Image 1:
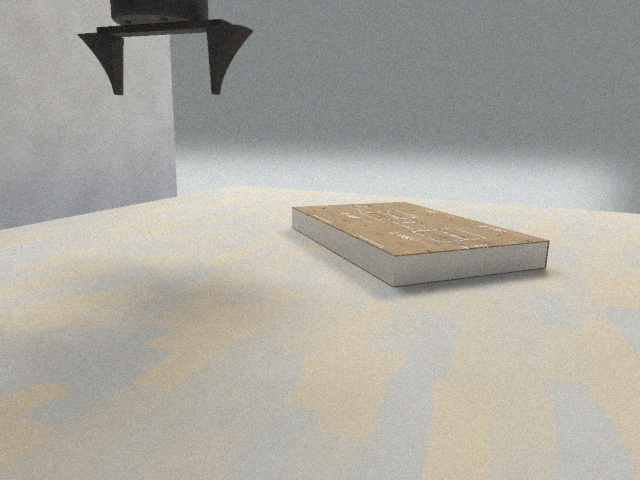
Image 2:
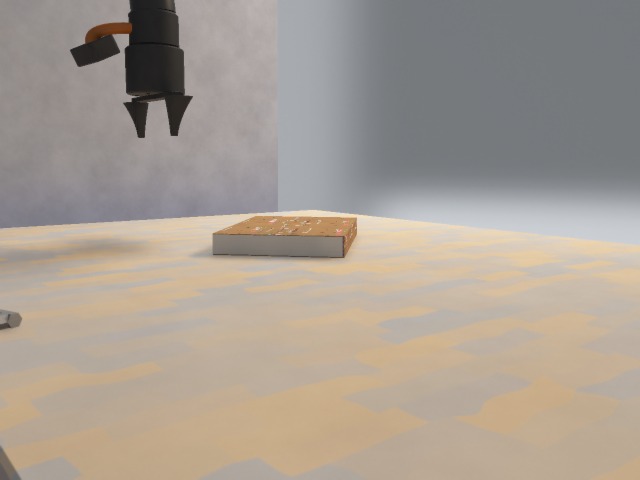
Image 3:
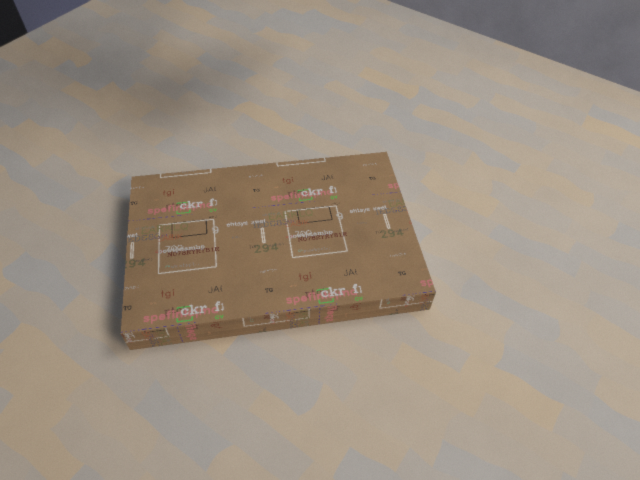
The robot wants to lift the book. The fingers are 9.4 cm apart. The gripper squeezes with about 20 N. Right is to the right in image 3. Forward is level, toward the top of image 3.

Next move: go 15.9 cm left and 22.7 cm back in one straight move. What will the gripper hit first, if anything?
Nothing
